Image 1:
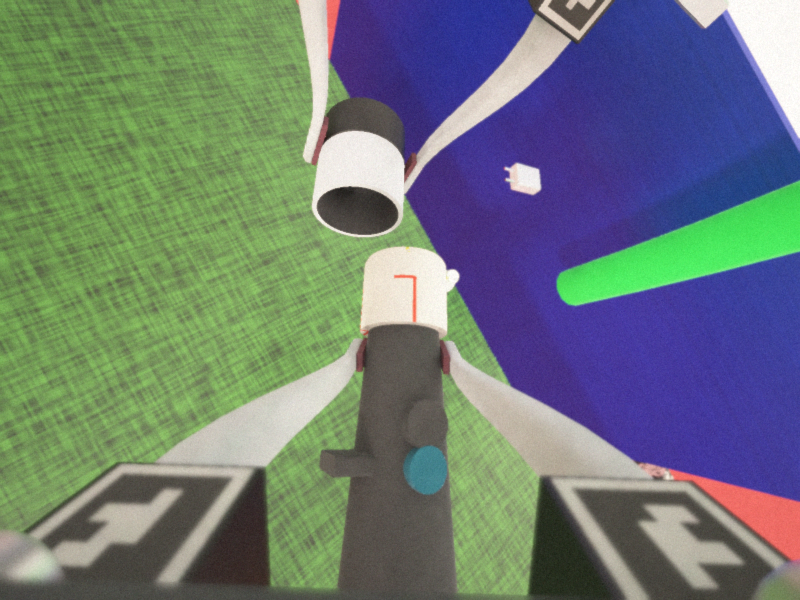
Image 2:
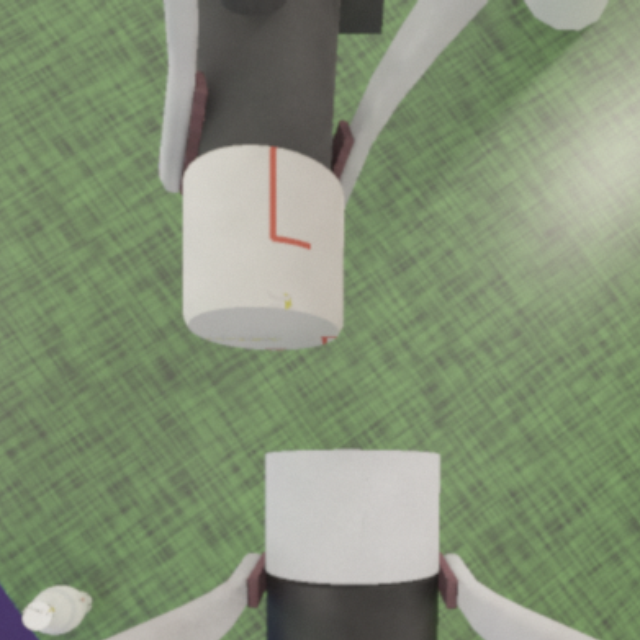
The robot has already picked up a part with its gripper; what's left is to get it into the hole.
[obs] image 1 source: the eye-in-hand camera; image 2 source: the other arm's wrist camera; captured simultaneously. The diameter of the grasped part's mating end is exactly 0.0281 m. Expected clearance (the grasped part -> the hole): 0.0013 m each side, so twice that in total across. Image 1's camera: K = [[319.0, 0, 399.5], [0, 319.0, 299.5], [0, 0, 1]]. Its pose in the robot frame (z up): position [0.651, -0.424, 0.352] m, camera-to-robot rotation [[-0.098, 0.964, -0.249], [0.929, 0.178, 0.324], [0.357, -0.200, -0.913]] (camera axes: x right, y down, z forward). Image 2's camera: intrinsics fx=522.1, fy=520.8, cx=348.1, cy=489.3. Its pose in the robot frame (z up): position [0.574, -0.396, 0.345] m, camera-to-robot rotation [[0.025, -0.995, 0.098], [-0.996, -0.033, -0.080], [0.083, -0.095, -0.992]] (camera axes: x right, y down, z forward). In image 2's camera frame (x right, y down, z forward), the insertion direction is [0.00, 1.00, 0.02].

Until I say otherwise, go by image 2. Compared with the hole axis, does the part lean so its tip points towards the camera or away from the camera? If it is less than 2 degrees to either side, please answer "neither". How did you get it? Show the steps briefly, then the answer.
Tip at [265, 331]
50 mm back along its center line: [265, 51]
If it were straight, that would be at [265, 51]
The difference has a component of 0.0 px towards the camera
At about 4.6 px/mm, that's 0.0 / 4.6 = 0.0 mm
Its rear end leans asin(0.0 / 50) = 0° that way
Answer: neither
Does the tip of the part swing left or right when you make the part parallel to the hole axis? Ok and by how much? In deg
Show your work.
Tip at [265, 331]
50 mm back along its center line: [265, 51]
If it were straight, that would be at [265, 51]
The difference has a component of 0.0 px right
At about 5.64 px/mm, that's 0.0 / 5.64 = 0.0 mm
Its rear end leans asin(0.0 / 50) = 0° that way
Answer: 0 degrees
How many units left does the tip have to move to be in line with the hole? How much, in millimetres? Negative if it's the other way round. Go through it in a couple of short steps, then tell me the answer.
Tip at [265, 331], hole at [352, 455]
Gap along the axis ≈ 21.9 mm
Pushed straight in, it lands at [265, 452]
Its miss has a component of 87.3 px left
Scale that way ≈ 5.27 px/mm
Offset = 87.3 / 5.27 = 16.6 mm
Answer: -16.6
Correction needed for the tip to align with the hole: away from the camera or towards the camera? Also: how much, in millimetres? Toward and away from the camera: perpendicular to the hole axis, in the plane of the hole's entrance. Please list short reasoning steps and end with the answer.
Image 2: tip at [265, 331], hole at [352, 455]
Image 1: tip at [405, 265], hole at [358, 213]
Let g be the gap along the axis, d the offset away from image 2's camera, and s the offset to the right in image 2
s ≈ -16.6 mm
In image 2 it looks 22.3 mm out along the axis: 1.0 g - 0.05 d = 22.3
In image 1 it looks 15.6 mm out along the axis: 0.82 g + 0.55 d - 0.12 s = 15.6
Solving: g = 21.9 mm, d = -7.9 mm
Answer: 7.9 mm away
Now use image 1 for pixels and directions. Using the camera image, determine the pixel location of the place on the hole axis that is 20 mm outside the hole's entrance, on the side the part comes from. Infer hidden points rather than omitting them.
[354, 261]
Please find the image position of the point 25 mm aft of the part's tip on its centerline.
[403, 335]
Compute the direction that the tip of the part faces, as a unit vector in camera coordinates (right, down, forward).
[0.03, -0.94, 0.34]
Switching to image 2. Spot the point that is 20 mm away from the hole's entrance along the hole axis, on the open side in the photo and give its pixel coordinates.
[352, 354]
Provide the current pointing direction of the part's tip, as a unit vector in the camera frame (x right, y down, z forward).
[0.00, 1.00, 0.02]
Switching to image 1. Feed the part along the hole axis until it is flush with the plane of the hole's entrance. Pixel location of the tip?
[406, 212]
